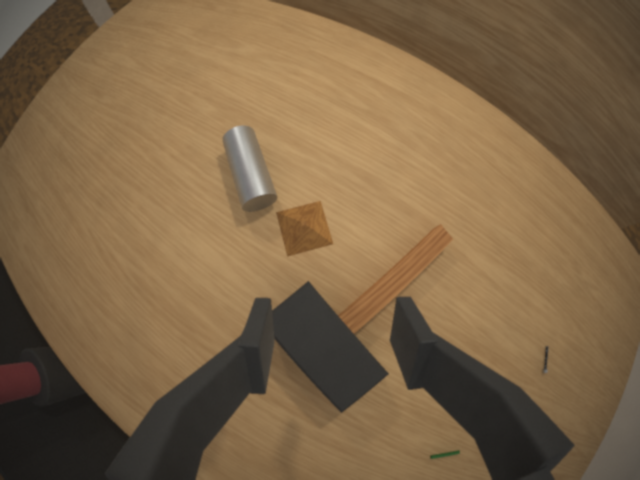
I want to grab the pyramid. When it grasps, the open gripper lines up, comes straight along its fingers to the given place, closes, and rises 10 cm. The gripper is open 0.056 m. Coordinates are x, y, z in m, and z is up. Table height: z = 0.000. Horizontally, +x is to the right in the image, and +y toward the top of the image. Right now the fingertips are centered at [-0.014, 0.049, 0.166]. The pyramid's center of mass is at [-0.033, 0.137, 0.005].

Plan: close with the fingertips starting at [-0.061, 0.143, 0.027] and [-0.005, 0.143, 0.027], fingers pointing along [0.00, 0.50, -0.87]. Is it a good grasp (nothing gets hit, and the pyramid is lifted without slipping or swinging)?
No.
